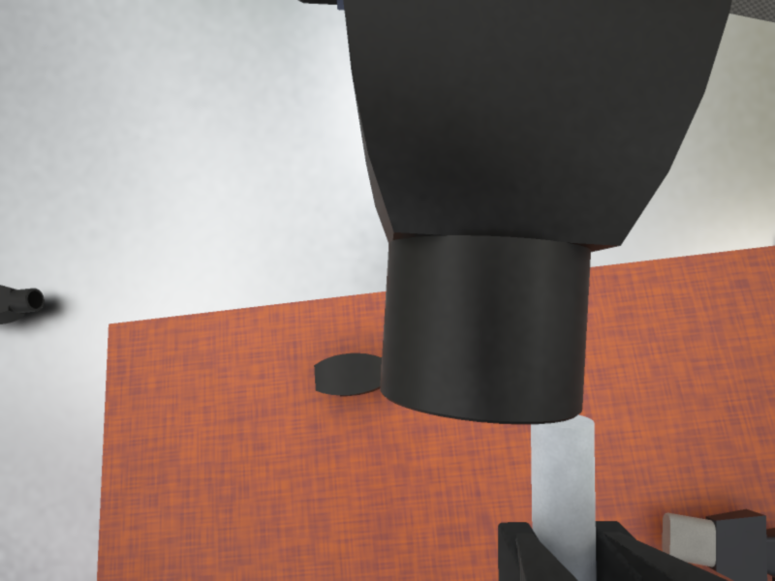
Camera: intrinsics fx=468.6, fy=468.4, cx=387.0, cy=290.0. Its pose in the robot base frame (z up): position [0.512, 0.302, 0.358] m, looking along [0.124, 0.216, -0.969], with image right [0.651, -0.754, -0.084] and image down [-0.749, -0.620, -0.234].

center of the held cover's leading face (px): [477, 398]
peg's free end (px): [561, 419]
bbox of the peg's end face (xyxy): [530, 412, 594, 428]
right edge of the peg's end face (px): [593, 421]
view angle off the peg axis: 75.7°
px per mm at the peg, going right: 4.6
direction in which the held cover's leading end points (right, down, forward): [-0.06, 1.00, -0.01]
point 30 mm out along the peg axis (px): [559, 290]
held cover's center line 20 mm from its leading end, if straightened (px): [474, 194]
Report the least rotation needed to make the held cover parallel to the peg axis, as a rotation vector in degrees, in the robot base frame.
[0, -1, 4]
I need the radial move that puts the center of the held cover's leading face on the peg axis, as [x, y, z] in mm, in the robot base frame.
[28.0, -10.2, -63.2]
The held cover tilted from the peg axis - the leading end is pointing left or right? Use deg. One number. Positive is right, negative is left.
-3.8
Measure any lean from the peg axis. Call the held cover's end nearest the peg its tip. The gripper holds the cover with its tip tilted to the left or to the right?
The tip is tilted to the left.
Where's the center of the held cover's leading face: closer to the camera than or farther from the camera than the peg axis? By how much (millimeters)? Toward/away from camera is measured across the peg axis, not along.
69 mm closer
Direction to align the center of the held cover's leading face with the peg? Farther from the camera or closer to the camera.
farther
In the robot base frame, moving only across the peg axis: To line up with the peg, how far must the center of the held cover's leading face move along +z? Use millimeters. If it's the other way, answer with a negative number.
-63
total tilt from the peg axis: 4.1°
